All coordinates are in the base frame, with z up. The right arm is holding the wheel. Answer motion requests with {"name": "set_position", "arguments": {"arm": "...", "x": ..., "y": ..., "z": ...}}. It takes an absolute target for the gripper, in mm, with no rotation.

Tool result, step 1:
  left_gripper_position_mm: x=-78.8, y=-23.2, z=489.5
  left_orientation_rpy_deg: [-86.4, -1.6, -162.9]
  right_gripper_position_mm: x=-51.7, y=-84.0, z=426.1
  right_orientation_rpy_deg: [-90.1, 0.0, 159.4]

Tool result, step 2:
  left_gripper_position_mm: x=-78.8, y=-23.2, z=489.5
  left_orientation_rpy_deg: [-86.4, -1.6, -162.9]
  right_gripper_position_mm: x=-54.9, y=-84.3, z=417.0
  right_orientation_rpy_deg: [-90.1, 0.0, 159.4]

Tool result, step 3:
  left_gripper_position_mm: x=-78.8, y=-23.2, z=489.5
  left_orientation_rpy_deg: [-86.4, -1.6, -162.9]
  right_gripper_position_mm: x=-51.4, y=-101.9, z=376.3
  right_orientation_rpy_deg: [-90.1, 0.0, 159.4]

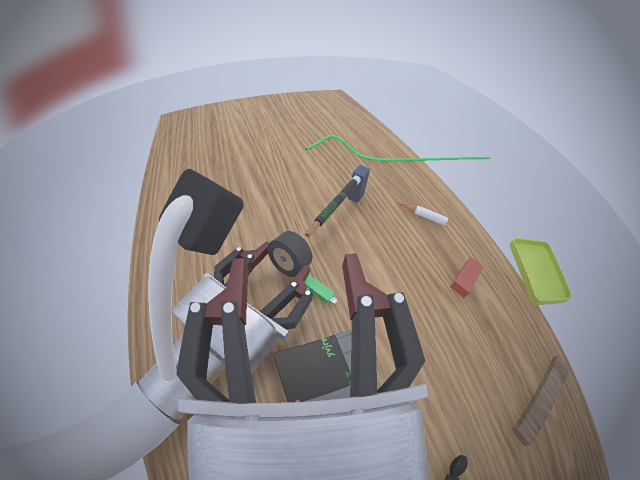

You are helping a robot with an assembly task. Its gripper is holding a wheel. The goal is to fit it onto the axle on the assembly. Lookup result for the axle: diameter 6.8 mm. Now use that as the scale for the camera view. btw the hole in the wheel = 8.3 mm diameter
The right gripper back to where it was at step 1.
{"name": "set_position", "arguments": {"arm": "right", "x": -51.7, "y": -84.0, "z": 426.1}}
